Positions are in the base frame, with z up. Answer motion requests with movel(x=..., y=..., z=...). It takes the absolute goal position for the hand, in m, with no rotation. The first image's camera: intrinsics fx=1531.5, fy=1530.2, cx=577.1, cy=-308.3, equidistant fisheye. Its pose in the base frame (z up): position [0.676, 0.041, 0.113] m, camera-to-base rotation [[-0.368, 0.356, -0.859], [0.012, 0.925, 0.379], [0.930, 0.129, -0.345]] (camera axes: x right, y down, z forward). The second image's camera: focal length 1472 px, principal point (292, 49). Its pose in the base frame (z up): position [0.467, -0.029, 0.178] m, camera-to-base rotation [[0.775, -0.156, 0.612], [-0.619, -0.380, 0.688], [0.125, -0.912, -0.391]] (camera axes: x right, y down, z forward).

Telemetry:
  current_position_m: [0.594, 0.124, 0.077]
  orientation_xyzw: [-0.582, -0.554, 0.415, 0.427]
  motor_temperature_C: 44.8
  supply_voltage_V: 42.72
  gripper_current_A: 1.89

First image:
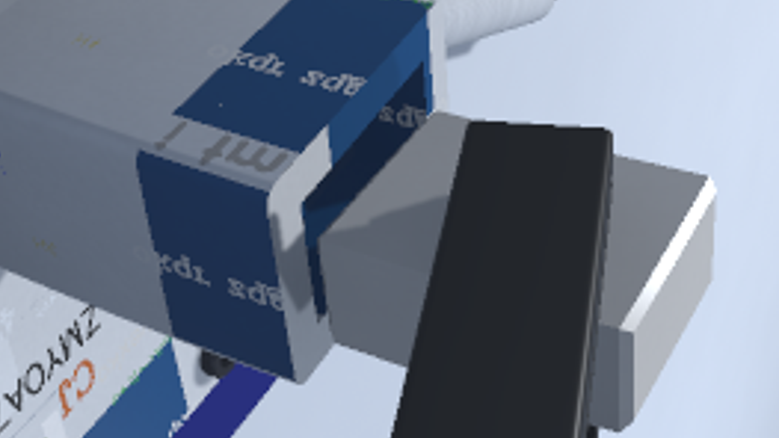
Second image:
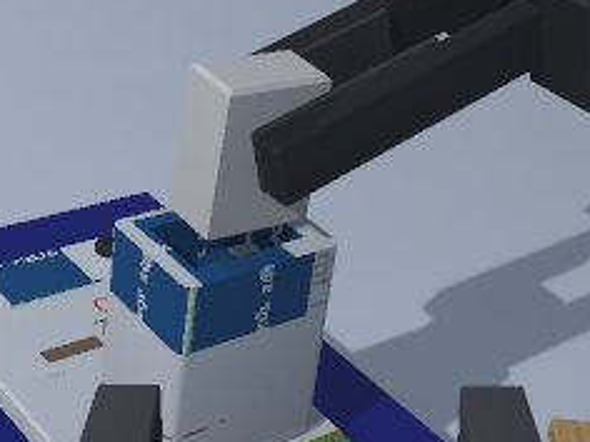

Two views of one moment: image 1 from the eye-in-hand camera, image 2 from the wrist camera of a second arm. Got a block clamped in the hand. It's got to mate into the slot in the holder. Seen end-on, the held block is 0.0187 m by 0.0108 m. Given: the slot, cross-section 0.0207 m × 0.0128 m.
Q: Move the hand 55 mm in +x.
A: movel(x=0.649, y=0.124, z=0.077)
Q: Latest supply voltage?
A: 42.72 V
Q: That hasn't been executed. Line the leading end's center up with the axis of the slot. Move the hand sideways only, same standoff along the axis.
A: movel(x=0.592, y=0.123, z=0.077)
